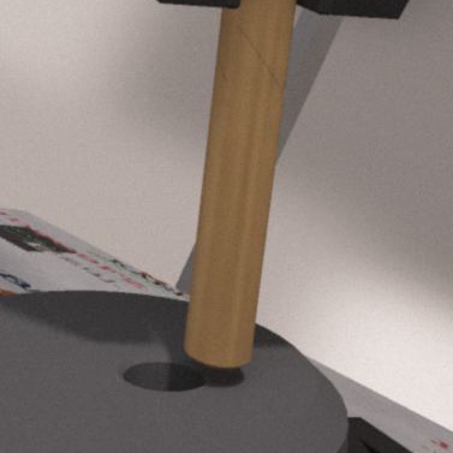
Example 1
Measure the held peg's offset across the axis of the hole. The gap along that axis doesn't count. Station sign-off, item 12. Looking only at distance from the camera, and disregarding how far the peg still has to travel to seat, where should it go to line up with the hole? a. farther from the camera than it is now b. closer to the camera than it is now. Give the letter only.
a

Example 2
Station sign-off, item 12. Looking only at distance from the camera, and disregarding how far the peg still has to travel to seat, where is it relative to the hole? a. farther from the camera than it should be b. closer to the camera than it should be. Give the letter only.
b

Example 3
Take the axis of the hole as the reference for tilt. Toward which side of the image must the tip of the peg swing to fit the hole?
Right

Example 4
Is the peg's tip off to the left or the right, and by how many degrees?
The left, 5.2°

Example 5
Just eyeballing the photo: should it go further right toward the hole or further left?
It should go further left.

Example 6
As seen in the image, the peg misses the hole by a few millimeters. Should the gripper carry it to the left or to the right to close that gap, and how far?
To the left, 4 mm

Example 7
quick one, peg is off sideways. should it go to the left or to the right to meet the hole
to the left

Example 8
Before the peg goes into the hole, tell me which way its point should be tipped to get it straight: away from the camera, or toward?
Toward

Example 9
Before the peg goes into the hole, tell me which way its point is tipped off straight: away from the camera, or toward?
Away

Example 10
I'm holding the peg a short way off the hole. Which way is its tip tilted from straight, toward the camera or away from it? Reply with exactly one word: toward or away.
away
